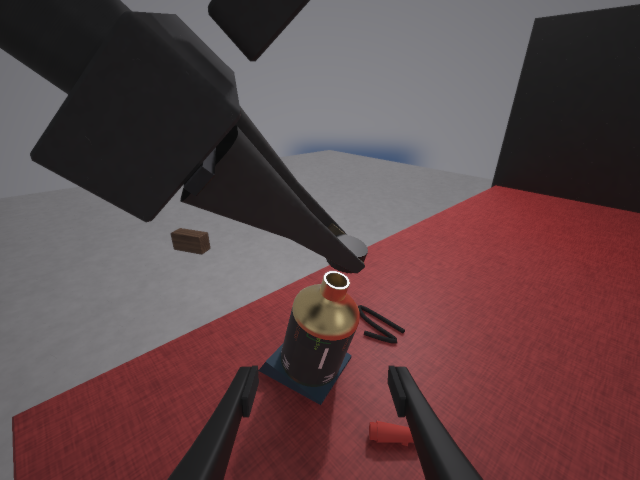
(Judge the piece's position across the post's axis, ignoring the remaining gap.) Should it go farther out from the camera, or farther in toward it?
Farther out from the camera, 7.6 mm.
